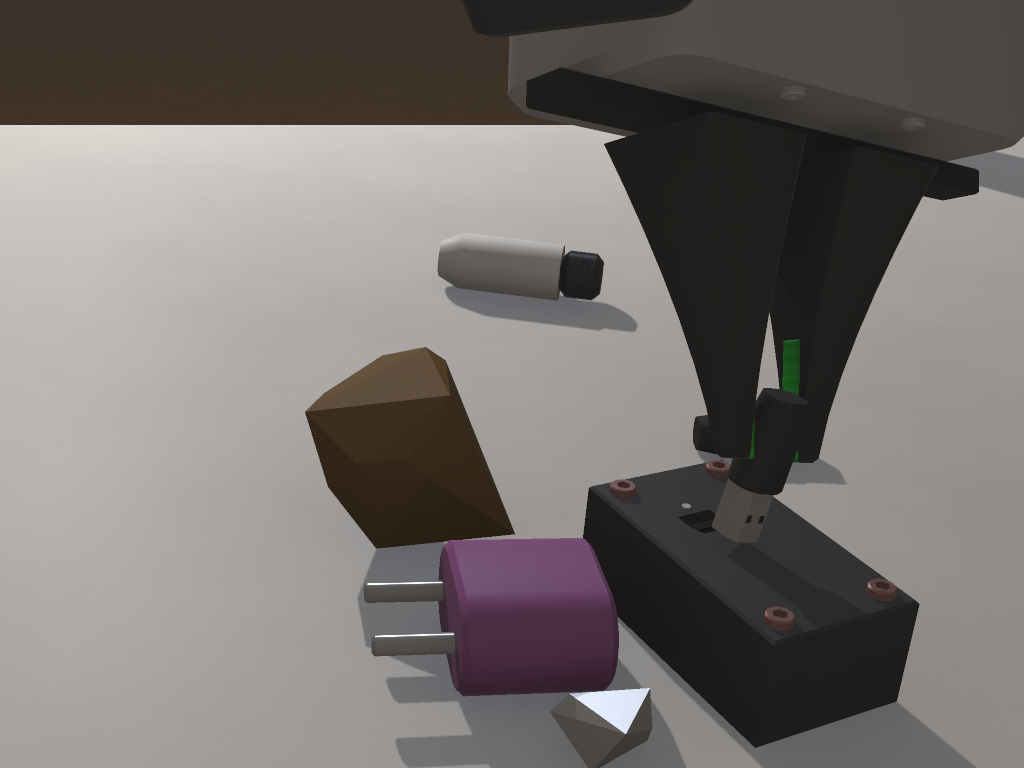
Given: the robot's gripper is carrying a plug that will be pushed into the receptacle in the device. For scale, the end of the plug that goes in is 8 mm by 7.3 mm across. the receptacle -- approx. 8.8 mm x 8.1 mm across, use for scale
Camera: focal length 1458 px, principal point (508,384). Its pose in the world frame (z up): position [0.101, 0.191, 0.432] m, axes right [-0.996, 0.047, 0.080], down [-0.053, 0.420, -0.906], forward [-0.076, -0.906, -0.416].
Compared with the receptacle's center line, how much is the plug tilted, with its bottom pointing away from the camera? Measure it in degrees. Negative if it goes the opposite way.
-10

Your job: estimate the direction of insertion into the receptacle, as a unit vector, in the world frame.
[0.00, 0.00, -1.00]

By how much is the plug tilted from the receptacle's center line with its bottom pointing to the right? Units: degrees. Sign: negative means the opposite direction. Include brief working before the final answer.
Bottom at (735,535)
30 mm back along its center line: (782,405)
If it were straight, that would be at (757,407)
The difference has a component of 24.9 px to the right
At about 4.98 px/mm, that's 24.9 / 4.98 = 5.0 mm
Its top leans asin(5.0 / 30) = 10° that way, so its bottom points to the left
So: -10

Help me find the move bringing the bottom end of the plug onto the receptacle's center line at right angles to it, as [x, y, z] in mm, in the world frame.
[4.7, -9.6, 0.0]

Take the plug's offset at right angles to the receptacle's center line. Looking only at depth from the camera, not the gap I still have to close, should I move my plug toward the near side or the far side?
Toward the far side.

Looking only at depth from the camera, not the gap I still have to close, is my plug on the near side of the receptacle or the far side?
It's on the near side.

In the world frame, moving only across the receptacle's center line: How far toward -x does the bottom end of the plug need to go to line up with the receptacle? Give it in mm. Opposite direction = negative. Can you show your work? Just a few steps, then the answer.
Move to the right ≈ -6.9 mm, along [-0.97, 0.25, 0.00]
Move further from the camera ≈ 8.1 mm, along [-0.25, -0.97, 0.00]
x: -6.9 × -0.97 + 8.1 × -0.25 = 4.7 mm
So: -4.7

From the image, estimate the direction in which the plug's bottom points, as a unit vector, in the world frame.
[0.20, 0.12, -0.97]
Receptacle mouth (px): (704,521)
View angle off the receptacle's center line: 61°
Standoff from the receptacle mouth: 2.5 mm
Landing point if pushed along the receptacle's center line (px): (734,545)
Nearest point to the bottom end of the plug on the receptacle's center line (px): (706,511)
